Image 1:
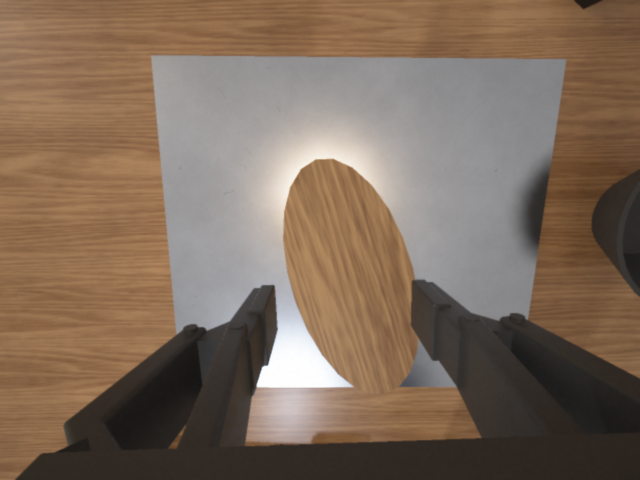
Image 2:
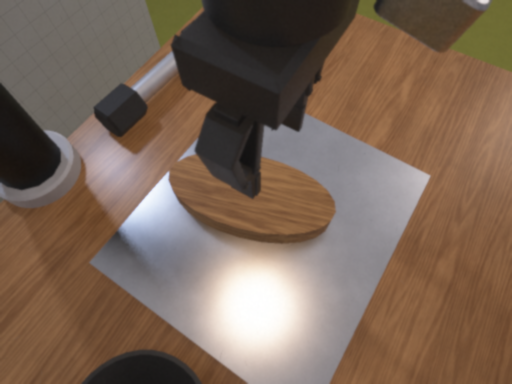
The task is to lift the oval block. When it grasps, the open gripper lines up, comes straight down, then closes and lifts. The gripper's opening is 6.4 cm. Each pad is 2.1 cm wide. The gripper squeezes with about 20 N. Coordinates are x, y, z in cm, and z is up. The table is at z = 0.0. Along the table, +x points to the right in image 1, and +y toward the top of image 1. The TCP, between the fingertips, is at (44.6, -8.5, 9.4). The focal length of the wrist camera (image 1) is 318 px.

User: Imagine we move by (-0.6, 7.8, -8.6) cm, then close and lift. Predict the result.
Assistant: A finger catches its edge, and pushes it aside.
